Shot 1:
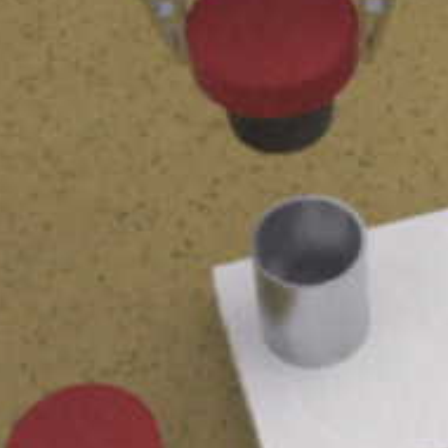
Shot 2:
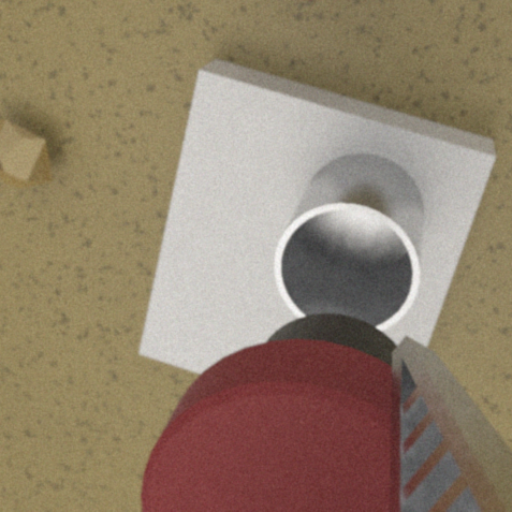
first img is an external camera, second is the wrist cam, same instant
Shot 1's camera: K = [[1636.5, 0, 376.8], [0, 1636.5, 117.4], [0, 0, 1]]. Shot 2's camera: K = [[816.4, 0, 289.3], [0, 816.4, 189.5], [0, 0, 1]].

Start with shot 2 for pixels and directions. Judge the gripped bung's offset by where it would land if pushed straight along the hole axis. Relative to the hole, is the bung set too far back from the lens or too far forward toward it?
Too far forward toward the lens, 3 mm.
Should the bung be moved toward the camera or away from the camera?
away from the camera
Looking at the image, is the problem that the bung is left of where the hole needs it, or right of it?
It's right of it.
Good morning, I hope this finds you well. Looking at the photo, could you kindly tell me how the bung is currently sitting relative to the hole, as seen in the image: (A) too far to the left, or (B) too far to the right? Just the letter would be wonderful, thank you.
B
